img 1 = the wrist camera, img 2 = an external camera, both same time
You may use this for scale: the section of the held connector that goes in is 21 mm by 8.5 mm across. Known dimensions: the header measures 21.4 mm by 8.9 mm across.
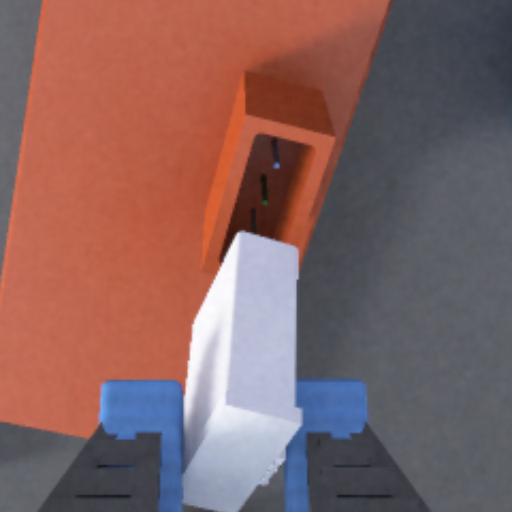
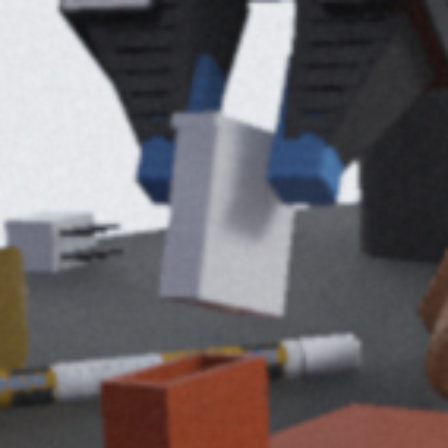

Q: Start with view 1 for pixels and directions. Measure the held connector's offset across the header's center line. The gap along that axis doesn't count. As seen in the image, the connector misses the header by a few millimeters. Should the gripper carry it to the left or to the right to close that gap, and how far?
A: To the right, 4 mm
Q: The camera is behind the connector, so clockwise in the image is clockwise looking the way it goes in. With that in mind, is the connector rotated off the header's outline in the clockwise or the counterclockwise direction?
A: It's rotated off in the clockwise direction.
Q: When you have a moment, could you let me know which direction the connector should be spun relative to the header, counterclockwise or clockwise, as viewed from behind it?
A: Counterclockwise
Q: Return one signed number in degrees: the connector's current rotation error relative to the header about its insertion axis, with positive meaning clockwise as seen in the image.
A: 5
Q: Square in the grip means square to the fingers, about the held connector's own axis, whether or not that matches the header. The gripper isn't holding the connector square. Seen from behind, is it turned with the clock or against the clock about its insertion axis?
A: It's turned with the clock.
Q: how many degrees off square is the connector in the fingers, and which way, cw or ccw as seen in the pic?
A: 19° cw
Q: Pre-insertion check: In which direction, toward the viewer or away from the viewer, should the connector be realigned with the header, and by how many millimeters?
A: Toward the viewer, 8 mm
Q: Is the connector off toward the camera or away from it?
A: away
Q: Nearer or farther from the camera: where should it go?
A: nearer
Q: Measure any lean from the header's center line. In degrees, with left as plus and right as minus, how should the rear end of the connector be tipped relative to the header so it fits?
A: -4°
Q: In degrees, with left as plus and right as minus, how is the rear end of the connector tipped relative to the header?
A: +4°
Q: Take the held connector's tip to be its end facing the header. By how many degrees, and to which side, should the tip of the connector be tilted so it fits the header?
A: 4° to the left
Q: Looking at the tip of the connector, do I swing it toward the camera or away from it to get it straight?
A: Away
